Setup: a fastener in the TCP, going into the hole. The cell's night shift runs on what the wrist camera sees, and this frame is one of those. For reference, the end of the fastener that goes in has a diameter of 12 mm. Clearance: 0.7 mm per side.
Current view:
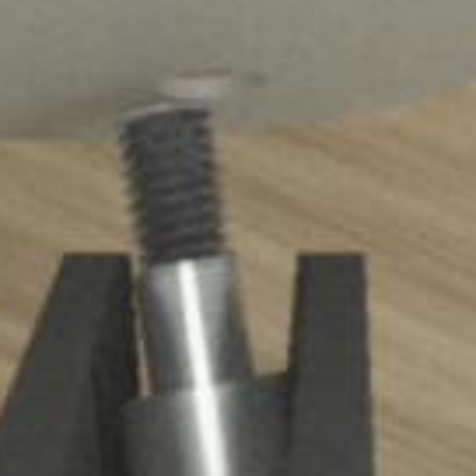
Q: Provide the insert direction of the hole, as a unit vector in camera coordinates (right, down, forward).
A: [-0.09, -0.93, 0.35]
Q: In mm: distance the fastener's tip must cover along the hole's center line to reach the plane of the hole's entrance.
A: 2.3 mm
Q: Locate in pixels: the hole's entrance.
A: x=208, y=84
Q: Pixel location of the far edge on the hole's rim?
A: x=208, y=97
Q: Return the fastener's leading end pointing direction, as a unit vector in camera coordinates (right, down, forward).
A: [-0.18, -0.94, 0.27]
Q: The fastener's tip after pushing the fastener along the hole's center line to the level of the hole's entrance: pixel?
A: x=162, y=90
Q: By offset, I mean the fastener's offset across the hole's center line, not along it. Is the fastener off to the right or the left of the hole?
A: It's off to the left.
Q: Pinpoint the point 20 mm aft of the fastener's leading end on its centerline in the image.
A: x=188, y=287
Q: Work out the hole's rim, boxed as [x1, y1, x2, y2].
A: [150, 70, 266, 97]
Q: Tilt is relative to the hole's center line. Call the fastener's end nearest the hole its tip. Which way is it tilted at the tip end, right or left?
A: left
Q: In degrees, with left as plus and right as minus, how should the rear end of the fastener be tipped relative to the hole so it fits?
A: +6°
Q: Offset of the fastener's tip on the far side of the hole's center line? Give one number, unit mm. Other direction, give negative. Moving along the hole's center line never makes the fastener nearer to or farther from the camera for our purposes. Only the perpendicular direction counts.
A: 1.7
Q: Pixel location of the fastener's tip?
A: x=163, y=110
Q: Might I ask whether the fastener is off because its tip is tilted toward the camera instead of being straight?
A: Yes
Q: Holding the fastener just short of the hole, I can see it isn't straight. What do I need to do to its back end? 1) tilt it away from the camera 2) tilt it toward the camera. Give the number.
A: 2
